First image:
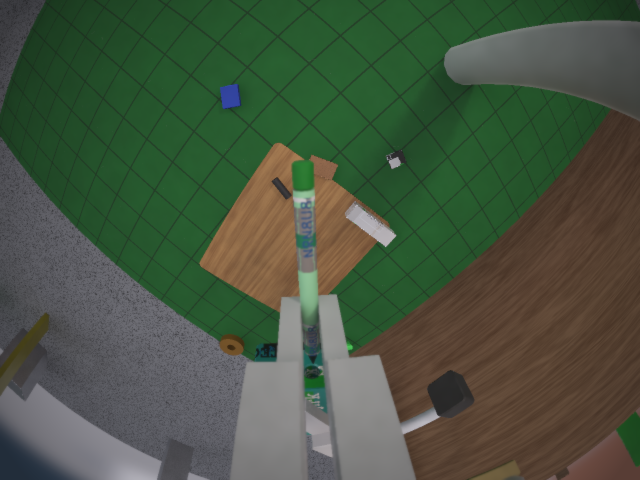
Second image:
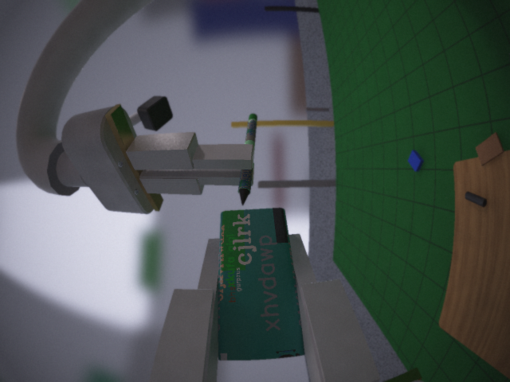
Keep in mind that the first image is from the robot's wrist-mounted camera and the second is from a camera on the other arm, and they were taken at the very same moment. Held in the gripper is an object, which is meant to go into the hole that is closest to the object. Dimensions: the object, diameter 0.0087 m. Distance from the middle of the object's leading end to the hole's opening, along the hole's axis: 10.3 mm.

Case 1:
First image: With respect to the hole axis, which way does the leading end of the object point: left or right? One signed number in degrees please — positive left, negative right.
0

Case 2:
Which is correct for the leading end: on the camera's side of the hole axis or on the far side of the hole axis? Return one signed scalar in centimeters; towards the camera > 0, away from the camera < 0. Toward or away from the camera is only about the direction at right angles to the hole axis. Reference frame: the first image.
0.10

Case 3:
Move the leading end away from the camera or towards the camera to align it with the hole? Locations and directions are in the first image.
away

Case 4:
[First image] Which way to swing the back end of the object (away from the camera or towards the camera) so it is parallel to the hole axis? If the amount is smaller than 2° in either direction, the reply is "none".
towards

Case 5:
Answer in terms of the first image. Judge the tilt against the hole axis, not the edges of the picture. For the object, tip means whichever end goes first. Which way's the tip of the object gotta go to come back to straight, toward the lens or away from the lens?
Away
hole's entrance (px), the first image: (311, 371)
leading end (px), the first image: (313, 363)
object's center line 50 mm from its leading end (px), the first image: (309, 295)
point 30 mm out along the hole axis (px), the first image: (309, 342)
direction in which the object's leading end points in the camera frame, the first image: [0.02, 0.91, 0.41]
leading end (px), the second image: (242, 205)
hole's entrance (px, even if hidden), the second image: (244, 219)
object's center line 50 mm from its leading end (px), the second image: (248, 155)
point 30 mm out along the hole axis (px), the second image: (243, 184)
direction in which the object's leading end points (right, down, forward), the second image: [-0.06, 0.76, -0.65]
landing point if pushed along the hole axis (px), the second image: (243, 218)
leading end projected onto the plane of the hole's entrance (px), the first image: (313, 372)

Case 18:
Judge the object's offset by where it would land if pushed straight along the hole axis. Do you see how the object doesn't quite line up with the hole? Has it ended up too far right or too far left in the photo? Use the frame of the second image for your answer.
It's ended up too far left.

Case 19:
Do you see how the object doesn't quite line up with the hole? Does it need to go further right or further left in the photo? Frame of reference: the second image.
It needs to go further right.
